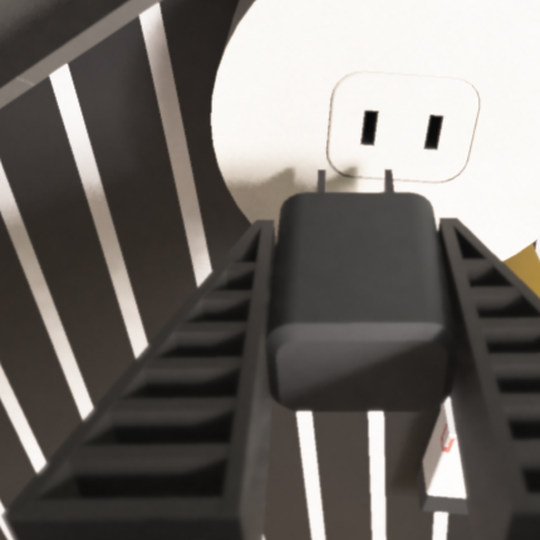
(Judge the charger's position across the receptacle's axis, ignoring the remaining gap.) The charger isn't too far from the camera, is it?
Yes, it is.
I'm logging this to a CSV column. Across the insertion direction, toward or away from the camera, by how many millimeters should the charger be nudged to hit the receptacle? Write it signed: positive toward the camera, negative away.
5.9
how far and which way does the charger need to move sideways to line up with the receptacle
10.2 mm right
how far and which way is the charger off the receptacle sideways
10.2 mm left
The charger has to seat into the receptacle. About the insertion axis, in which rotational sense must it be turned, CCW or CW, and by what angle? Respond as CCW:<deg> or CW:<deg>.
CW:5.4
